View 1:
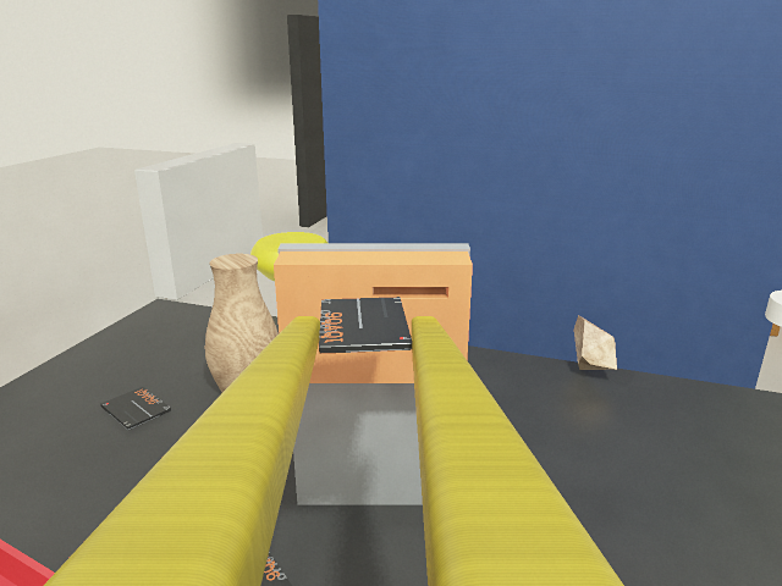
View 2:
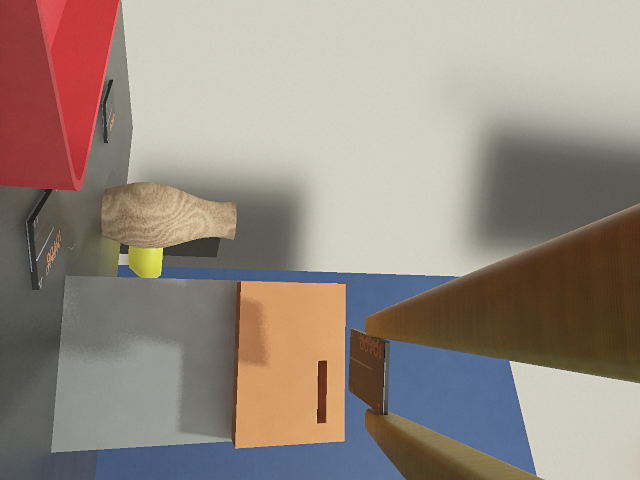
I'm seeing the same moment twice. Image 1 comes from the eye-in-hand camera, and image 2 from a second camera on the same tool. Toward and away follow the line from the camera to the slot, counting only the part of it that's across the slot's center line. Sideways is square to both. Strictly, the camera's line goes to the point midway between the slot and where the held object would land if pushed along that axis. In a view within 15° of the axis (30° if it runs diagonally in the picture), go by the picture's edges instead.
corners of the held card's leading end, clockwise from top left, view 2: [350, 328], [355, 328], [353, 389], [348, 390]
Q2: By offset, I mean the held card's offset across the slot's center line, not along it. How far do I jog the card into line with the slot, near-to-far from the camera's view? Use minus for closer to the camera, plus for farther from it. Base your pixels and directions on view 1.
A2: +5.6 mm
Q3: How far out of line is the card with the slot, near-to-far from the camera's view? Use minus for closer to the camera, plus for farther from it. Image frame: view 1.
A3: -5.6 mm
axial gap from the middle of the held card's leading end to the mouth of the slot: 20.5 mm
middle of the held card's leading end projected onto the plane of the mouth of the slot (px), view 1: [363, 276]
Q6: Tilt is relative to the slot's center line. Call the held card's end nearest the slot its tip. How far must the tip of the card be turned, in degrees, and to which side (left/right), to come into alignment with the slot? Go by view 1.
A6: 5.0 degrees, right
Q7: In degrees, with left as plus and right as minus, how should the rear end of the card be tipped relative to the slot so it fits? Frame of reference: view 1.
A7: +5.0°
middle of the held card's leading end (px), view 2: [351, 359]
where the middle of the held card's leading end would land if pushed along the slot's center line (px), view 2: [335, 353]
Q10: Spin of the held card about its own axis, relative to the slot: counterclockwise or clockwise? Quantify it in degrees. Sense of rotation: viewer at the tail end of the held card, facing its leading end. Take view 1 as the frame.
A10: 0.0 degrees
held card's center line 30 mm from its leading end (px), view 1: [365, 345]
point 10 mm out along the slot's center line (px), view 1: [411, 304]
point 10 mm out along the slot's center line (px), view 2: [329, 396]
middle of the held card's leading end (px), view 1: [361, 301]
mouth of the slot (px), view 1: [410, 292]
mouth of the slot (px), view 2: [321, 391]
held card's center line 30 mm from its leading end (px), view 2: [383, 376]
